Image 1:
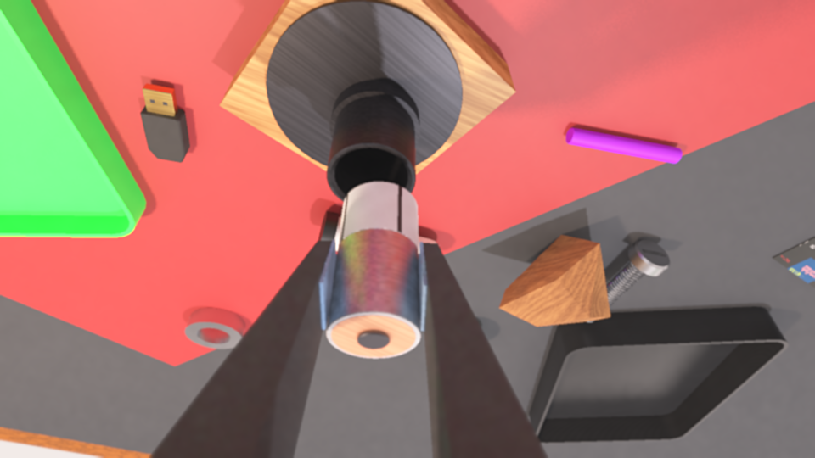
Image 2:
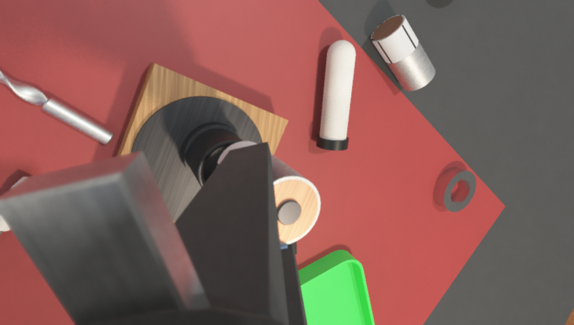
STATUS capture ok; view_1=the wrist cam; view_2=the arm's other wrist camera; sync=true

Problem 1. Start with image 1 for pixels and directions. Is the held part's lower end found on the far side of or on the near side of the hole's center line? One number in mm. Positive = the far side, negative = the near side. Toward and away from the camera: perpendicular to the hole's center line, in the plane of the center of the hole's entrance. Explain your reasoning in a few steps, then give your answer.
Image 1: tip at (380, 208), hole at (371, 180)
Image 2: tip at (243, 167), hole at (230, 171)
Let g be the gap along the axis, d the offset away from image 1's camera, and s the offset to the right in image 1
s ≈ 4.0 mm
In image 1 it looks 9.7 mm out along the axis: 0.67 g + 0.74 d - 0.01 s = 9.7
In image 2 it looks 5.7 mm across the axis (right is positive): 0.91 d + 0.42 s = 5.7
Solving: g = 9.7 mm, d = 4.4 mm
=> 4.4
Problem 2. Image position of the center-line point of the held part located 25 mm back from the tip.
(377, 265)
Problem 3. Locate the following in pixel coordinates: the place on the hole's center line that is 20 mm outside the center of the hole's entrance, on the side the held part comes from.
(368, 221)
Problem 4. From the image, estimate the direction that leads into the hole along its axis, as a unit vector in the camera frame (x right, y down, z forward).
[0.00, -0.74, 0.67]
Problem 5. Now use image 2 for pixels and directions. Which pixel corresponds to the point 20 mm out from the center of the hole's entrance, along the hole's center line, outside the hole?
(243, 186)
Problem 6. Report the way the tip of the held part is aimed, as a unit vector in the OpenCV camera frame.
[-0.41, -0.28, 0.87]
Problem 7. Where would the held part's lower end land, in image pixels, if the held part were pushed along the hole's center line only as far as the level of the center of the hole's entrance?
(237, 161)
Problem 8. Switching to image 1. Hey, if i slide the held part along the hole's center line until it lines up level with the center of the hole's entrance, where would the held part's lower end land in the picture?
(381, 189)
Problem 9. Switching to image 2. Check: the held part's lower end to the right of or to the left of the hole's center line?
Right
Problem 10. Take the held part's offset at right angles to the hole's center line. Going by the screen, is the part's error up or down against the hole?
The error is up on the screen.
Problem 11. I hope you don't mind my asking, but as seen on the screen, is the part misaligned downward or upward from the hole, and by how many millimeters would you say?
Upward, 4.8 mm
